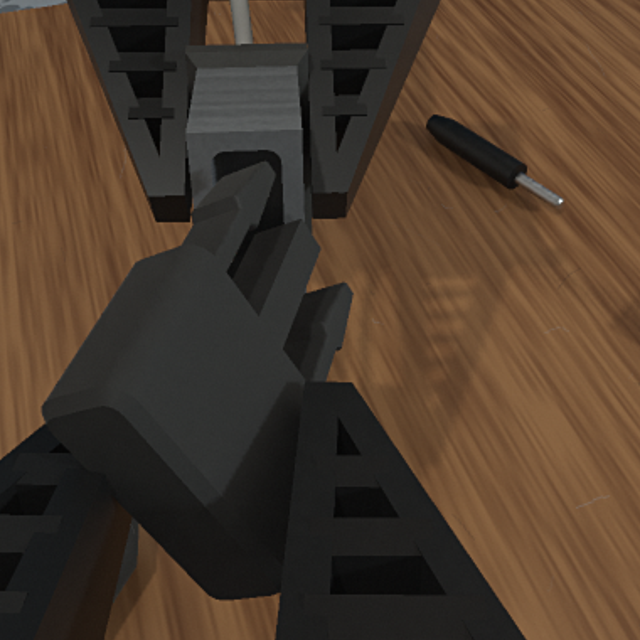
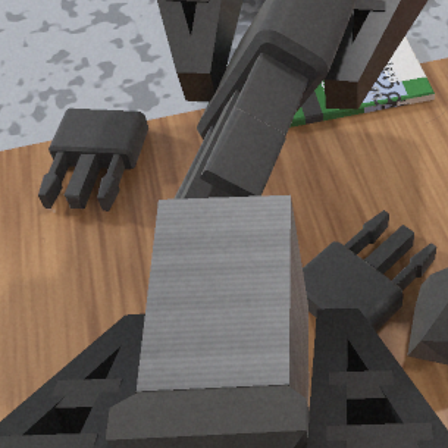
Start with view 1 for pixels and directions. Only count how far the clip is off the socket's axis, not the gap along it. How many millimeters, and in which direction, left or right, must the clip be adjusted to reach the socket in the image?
4.3 mm, left
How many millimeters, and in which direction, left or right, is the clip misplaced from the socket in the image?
4.3 mm, right
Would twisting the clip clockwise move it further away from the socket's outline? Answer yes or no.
No
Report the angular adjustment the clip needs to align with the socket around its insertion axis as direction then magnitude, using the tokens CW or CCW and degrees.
CW 29
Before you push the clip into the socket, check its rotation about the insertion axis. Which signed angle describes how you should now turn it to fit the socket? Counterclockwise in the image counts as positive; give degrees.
-29°
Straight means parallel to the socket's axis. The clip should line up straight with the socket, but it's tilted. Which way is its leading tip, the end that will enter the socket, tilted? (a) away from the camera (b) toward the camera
b
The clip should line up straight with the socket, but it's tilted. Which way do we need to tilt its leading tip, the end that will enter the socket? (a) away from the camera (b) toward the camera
a
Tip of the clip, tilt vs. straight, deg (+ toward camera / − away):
5°
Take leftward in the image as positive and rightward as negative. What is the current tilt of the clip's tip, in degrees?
-17°
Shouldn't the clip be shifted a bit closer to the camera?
No
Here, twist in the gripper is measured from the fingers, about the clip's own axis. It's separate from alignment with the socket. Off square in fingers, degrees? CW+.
-29°
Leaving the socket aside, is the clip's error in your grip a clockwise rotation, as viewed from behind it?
No
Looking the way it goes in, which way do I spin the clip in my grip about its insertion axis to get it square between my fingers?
Clockwise
